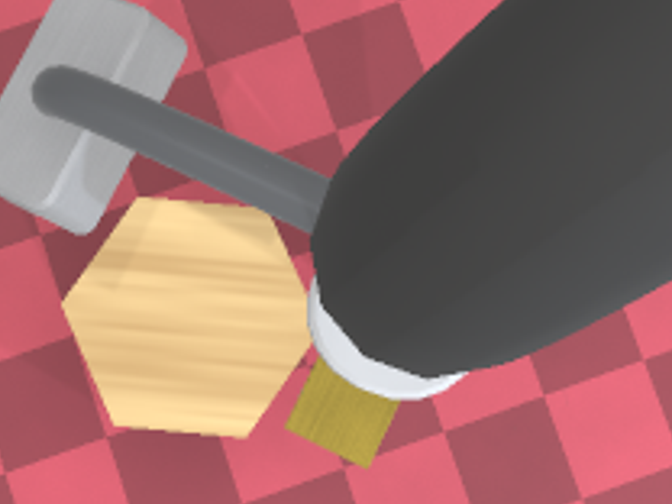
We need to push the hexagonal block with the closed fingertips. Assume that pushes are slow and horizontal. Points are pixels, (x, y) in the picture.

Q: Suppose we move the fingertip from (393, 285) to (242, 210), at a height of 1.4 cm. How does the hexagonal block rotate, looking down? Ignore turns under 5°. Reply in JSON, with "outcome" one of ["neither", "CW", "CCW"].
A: {"outcome": "CCW"}
